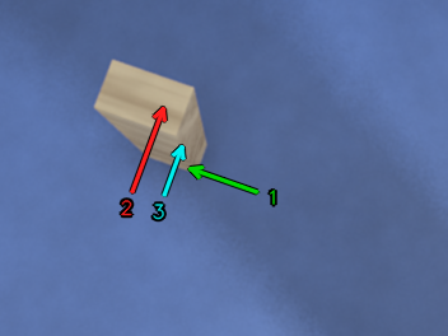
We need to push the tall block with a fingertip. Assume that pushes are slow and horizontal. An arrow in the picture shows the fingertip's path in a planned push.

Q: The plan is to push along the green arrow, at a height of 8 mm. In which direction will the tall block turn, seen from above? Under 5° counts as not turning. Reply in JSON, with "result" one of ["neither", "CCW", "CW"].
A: {"result": "CW"}

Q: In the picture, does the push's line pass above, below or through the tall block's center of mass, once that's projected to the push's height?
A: Below it

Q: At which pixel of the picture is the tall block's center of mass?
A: (164, 130)

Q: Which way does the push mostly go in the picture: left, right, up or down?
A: left
